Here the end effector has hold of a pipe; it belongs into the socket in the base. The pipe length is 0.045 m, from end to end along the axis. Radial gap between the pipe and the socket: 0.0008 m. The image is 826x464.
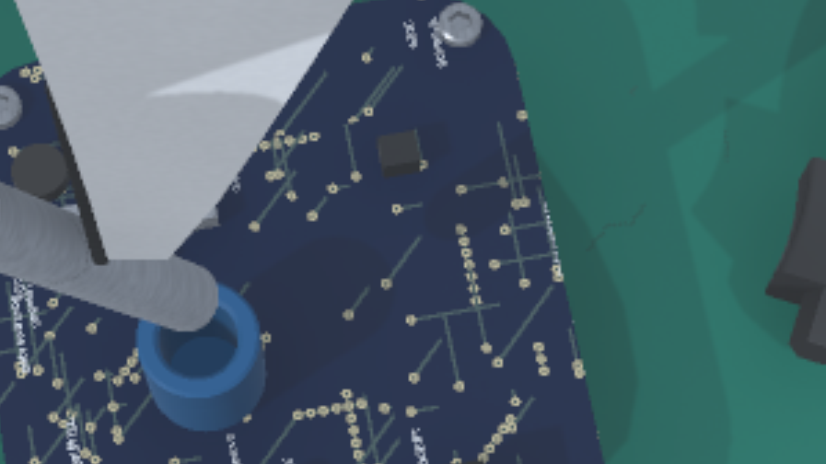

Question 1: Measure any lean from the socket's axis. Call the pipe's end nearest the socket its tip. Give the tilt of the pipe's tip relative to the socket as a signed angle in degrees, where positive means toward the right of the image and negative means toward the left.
+20°
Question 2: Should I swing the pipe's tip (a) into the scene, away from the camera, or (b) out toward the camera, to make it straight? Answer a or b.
b
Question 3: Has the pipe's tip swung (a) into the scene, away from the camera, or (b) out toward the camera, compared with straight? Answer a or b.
a
